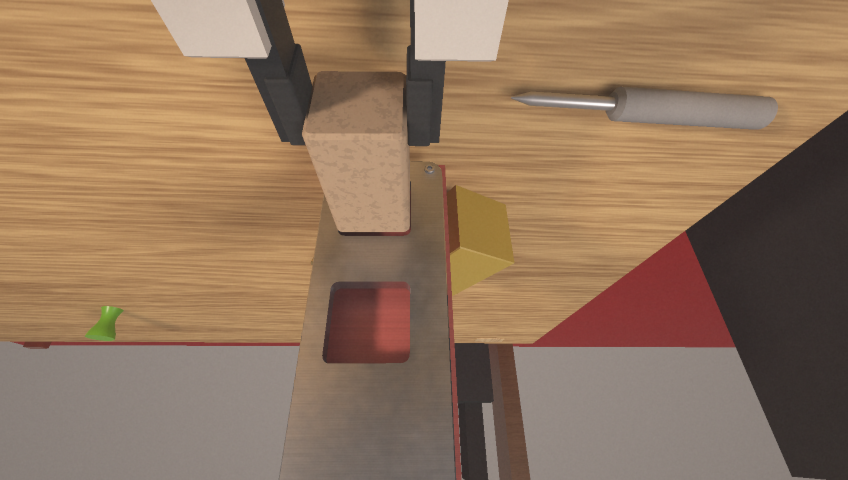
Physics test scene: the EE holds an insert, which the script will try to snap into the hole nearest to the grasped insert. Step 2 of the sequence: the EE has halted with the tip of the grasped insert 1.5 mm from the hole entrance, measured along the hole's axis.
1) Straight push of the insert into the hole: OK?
Yes. It's lined up and straight, so slide it straight in.
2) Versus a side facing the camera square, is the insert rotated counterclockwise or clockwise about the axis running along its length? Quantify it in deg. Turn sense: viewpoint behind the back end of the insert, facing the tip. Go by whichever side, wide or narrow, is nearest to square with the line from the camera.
11° clockwise
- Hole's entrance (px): (376, 205)
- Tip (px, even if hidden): (375, 203)
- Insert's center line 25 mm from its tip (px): (368, 162)
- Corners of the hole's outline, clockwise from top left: (344, 178), (411, 178), (410, 235), (337, 235)
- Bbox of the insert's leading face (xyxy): [340, 178, 407, 230]
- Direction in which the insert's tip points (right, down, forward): [-0.02, 0.49, 0.87]
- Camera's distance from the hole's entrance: 15.0 cm
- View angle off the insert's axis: 36°
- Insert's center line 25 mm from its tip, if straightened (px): (368, 161)
